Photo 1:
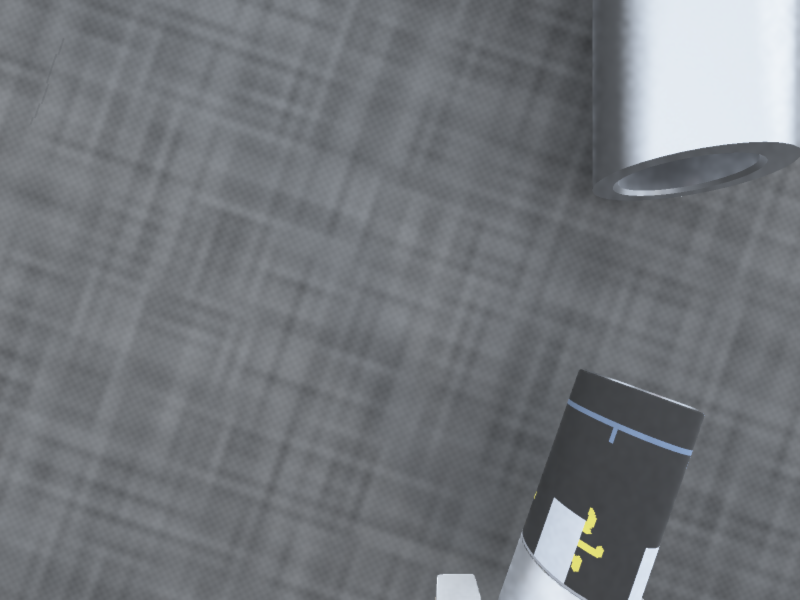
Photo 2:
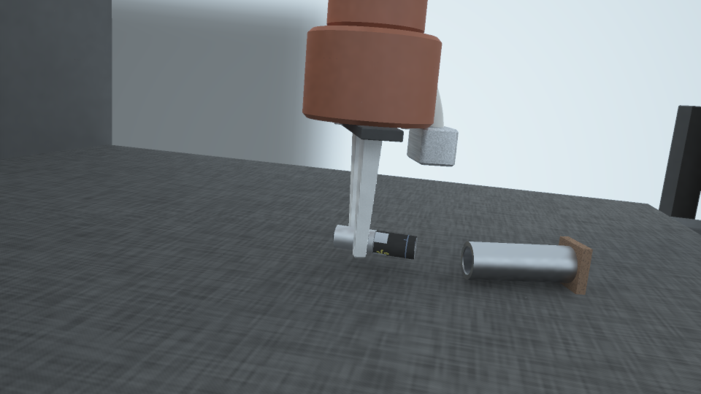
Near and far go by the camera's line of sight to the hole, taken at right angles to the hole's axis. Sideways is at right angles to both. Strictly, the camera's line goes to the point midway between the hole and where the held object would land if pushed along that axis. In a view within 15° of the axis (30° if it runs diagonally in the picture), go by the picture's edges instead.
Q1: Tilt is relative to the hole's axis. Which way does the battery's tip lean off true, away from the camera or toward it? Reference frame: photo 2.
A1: Toward

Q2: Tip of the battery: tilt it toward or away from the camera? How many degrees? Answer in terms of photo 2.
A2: Away, 19°

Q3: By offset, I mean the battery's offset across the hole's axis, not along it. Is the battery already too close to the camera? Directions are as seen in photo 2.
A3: No

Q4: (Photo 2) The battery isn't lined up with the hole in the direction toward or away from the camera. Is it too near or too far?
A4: Too far

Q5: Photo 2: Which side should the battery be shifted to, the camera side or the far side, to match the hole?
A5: The camera side, 7.6 mm.

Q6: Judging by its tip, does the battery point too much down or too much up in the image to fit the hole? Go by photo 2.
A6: down

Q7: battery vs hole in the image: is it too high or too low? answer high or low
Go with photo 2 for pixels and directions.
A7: high

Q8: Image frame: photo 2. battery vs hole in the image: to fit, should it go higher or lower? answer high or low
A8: low
